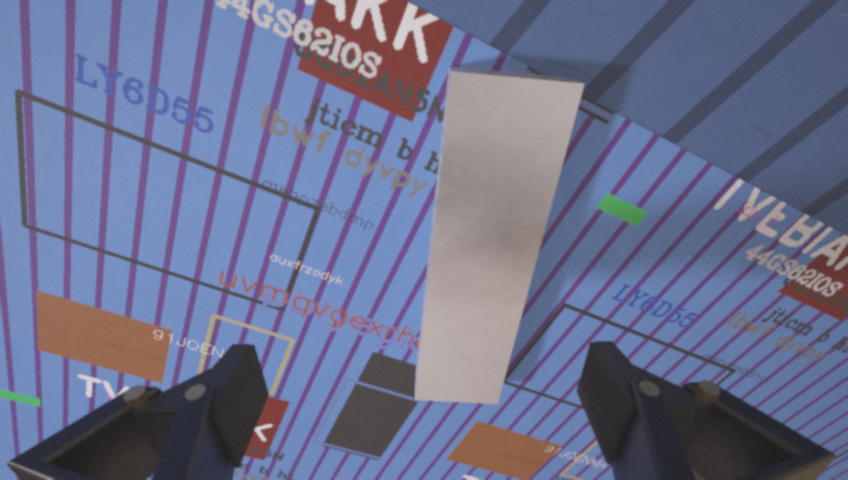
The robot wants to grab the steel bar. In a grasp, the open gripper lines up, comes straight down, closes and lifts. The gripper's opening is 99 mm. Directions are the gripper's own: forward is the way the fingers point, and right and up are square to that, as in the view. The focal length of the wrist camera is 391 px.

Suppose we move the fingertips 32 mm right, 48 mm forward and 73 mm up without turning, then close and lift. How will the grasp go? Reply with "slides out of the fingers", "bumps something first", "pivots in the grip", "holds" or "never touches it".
pivots in the grip

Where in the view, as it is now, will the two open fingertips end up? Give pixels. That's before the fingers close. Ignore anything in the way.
(366, 93) and (670, 91)

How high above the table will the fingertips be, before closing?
5 mm

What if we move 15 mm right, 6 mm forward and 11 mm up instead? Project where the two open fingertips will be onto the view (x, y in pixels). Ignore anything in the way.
(311, 327) and (631, 325)

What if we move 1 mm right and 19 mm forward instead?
(285, 327) and (567, 325)
